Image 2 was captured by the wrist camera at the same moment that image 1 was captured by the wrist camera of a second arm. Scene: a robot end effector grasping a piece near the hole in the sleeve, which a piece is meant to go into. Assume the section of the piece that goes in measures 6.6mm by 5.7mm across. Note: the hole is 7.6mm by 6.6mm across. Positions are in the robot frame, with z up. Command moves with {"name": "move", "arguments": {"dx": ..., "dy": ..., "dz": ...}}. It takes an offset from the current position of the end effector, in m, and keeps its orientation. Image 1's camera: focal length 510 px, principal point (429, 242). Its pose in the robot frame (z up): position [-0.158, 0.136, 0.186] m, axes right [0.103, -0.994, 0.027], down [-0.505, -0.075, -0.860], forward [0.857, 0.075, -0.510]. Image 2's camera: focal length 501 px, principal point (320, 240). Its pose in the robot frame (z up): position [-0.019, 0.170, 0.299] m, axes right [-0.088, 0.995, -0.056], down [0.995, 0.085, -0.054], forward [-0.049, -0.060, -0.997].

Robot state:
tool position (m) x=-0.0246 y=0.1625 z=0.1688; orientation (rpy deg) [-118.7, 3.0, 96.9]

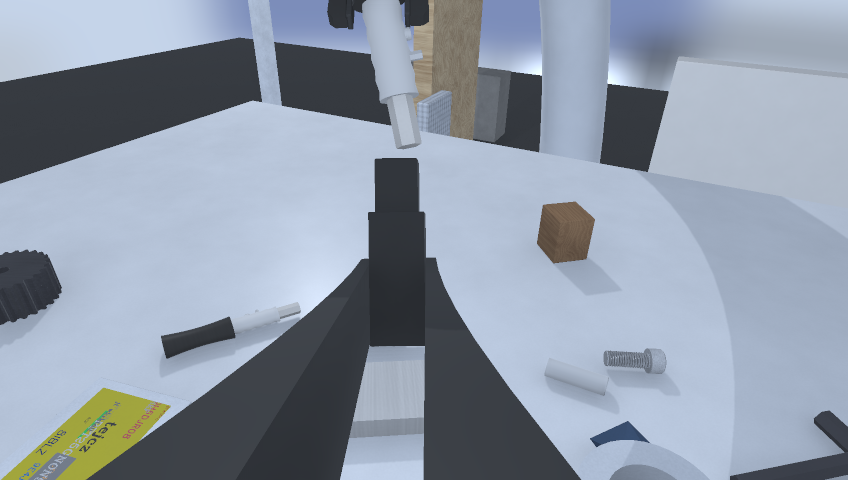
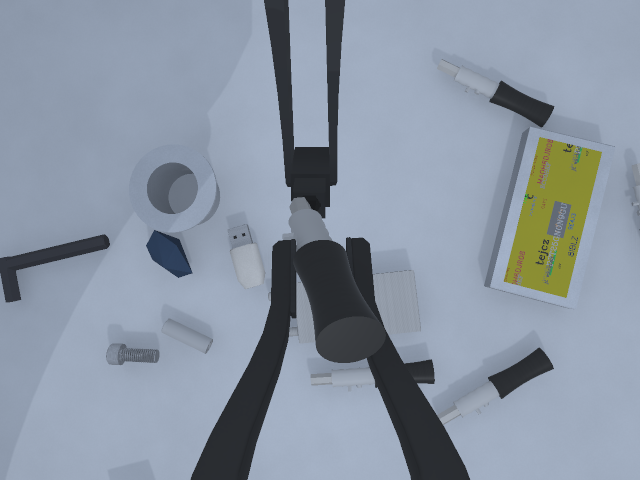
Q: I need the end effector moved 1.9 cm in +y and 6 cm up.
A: {"name": "move", "arguments": {"dx": 0.0000, "dy": 0.0190, "dz": 0.0600}}
